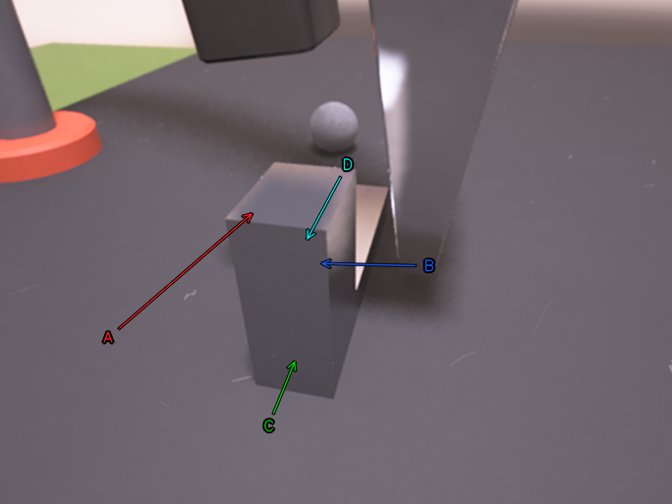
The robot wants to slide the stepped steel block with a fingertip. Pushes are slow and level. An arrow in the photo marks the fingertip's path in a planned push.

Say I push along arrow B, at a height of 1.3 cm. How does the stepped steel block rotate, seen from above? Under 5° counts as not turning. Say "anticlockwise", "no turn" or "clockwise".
anticlockwise
